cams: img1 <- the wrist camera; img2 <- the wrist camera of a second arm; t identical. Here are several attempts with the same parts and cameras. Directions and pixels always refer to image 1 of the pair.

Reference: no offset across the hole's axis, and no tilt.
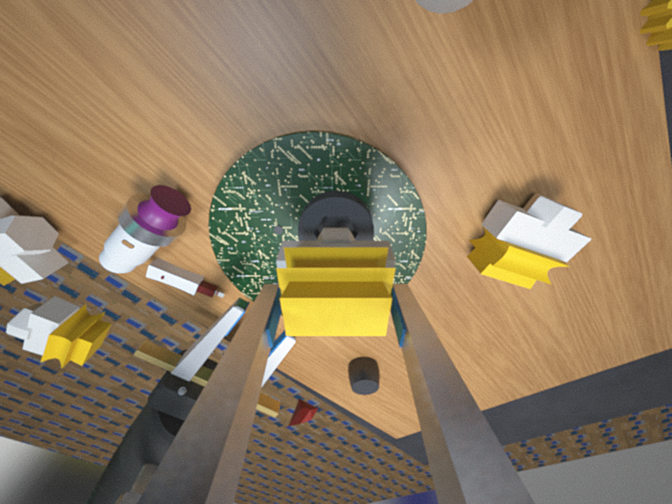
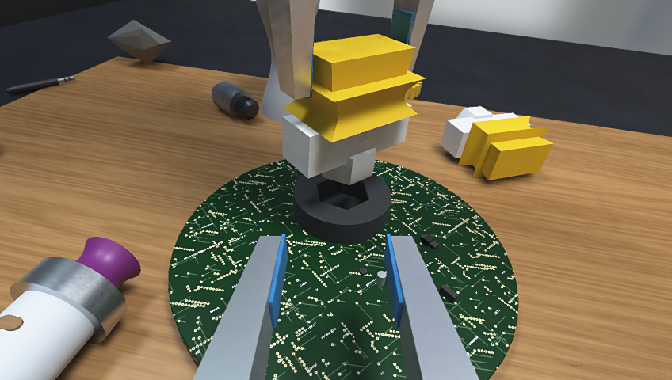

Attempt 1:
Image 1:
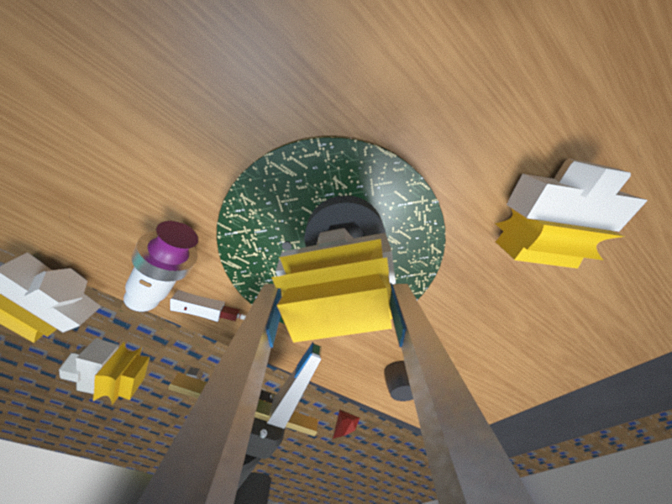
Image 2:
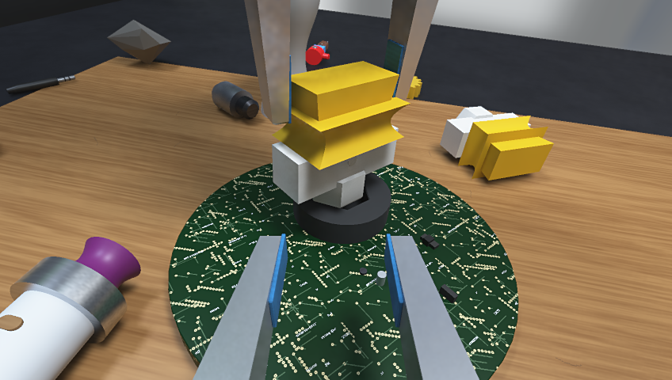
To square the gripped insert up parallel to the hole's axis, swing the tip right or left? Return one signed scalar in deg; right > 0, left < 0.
0
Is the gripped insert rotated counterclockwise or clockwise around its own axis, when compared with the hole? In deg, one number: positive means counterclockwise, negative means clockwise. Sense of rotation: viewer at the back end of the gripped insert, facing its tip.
+1
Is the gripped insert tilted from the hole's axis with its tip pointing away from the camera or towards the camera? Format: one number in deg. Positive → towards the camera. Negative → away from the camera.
-2
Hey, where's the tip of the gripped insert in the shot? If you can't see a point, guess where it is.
(336, 247)
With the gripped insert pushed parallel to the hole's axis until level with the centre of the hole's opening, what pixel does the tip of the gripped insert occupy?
(336, 244)

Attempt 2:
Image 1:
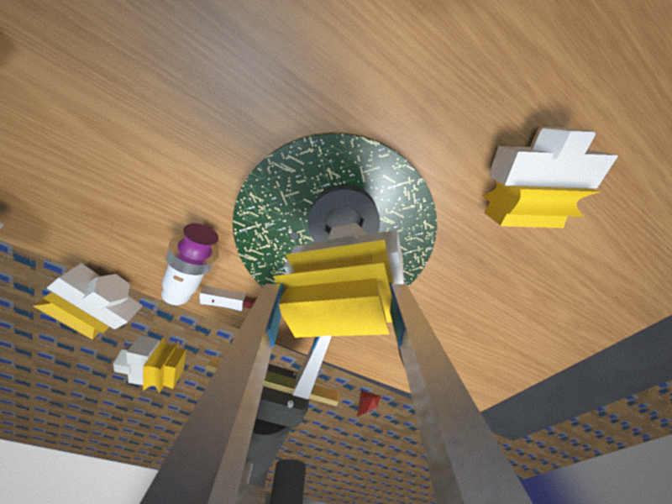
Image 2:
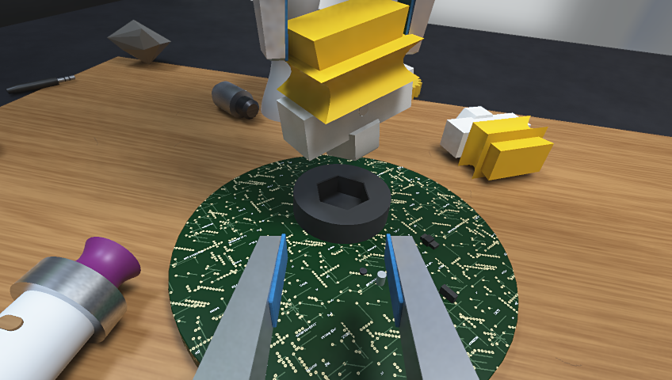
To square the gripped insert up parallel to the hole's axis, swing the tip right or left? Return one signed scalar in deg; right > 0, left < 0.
-10
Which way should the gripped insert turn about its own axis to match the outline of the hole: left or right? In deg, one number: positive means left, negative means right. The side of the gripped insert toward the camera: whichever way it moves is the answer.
0
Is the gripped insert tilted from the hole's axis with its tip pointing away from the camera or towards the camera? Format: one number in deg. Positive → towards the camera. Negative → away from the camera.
+3
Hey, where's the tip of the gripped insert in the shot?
(349, 241)
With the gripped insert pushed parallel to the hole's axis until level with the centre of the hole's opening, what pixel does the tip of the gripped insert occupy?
(347, 221)
